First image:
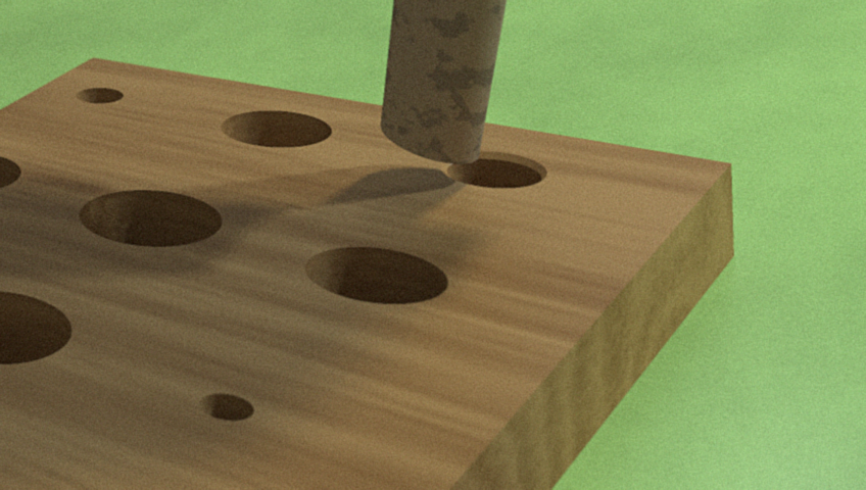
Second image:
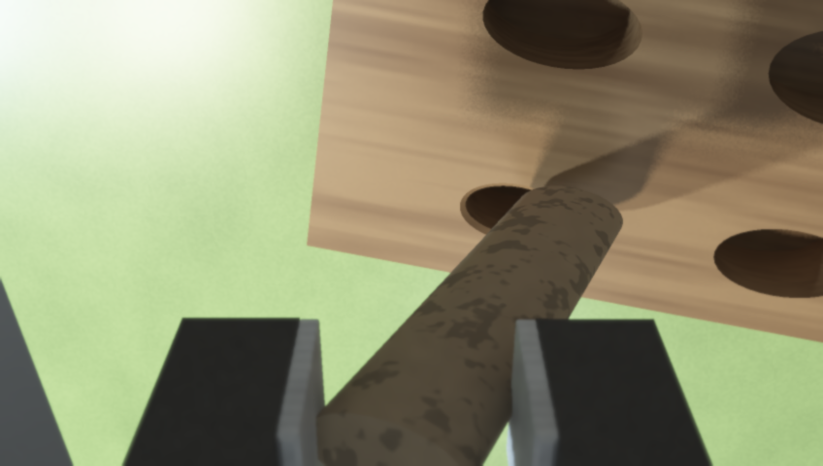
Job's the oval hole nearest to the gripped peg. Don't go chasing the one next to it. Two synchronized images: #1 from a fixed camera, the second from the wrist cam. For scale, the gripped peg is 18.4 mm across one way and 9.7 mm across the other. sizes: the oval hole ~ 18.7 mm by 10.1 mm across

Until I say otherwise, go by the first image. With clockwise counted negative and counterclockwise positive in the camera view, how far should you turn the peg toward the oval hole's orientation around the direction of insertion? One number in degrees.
-8.9°

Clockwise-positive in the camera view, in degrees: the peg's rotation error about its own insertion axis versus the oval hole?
-8.9°

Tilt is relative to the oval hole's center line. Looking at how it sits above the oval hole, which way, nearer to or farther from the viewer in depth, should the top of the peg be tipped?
Away from the viewer

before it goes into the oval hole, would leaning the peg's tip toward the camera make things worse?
no

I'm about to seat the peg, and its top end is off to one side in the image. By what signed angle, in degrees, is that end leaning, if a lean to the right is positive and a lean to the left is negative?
13.6°

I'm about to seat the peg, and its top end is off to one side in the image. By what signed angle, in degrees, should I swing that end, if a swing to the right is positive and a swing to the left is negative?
-13.6°

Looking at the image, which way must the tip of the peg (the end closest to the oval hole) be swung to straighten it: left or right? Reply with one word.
right

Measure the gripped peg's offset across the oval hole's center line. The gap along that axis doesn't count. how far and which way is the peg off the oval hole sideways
10 mm left

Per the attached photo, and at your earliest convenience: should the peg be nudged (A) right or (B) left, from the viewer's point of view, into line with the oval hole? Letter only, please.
A

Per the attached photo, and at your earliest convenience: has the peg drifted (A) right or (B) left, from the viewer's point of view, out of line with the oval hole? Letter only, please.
B
